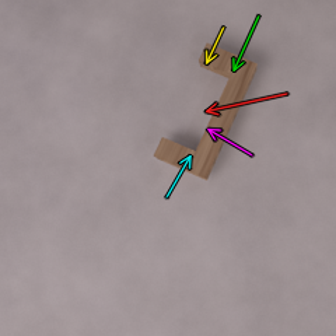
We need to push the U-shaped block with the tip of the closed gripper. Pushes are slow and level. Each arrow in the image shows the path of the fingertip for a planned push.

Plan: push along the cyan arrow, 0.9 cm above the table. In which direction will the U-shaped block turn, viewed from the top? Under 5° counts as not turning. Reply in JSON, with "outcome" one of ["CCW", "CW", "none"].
{"outcome": "none"}

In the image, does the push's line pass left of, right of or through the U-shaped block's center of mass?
Through it

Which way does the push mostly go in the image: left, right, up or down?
up
